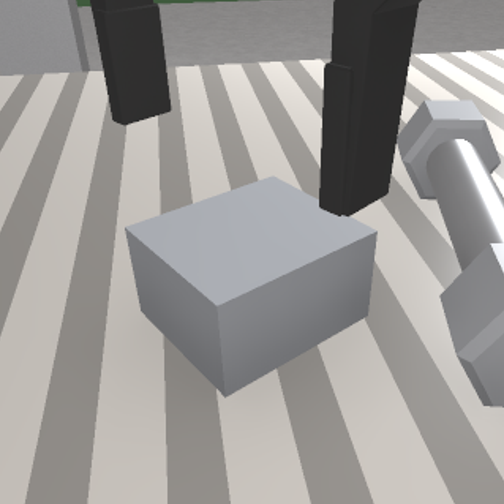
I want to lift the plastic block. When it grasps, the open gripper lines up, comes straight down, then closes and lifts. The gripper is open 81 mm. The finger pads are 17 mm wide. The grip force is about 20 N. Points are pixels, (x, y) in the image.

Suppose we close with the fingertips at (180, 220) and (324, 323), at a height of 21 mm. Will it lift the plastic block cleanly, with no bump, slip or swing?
Yes
